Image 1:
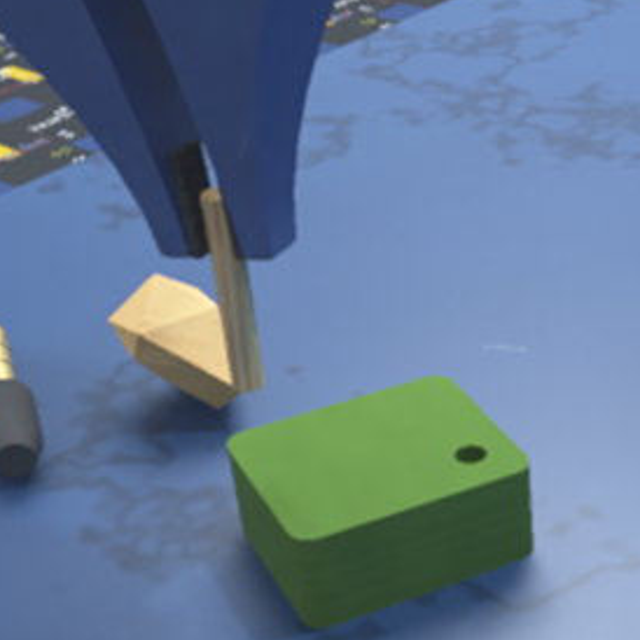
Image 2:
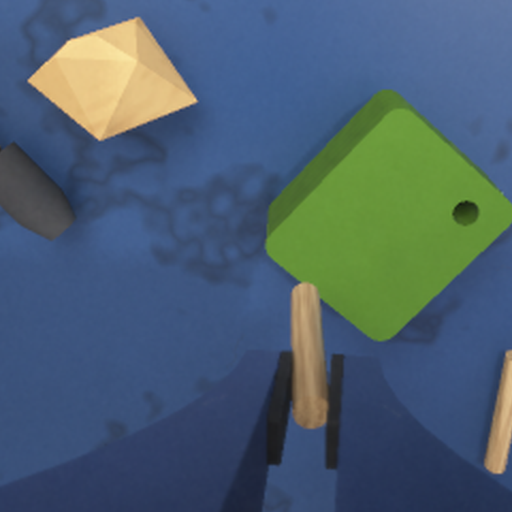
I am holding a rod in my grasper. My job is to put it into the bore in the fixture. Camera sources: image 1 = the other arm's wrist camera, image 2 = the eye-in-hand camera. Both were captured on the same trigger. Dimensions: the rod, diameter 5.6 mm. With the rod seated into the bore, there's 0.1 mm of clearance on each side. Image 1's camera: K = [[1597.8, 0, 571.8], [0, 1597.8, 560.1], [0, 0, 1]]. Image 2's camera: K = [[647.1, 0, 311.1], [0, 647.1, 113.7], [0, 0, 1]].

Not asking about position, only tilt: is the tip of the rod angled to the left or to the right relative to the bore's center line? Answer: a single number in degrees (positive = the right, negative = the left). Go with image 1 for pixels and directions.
-1
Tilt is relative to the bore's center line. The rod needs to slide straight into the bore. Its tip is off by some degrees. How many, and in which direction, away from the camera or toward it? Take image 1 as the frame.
2 degrees, toward the camera.
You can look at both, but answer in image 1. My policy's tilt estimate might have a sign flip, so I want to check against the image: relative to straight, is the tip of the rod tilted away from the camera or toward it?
The tip is tilted toward the camera.
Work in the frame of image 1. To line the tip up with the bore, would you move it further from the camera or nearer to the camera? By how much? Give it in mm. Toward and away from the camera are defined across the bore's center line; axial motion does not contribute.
7 mm nearer
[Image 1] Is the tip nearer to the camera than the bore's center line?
No
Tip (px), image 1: [248, 384]
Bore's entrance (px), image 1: [470, 454]
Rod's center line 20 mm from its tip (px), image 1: [231, 276]
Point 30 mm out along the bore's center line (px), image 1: [458, 300]
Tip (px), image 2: [305, 295]
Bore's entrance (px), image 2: [465, 213]
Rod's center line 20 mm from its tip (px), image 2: [308, 355]
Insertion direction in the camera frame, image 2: [-0.04, -0.25, 0.97]
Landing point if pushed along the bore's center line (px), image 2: [303, 260]
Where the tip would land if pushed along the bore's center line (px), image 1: [261, 456]
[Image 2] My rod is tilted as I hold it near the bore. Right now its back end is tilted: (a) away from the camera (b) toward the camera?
b
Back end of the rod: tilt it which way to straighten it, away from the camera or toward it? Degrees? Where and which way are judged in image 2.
Away from the camera, 2°
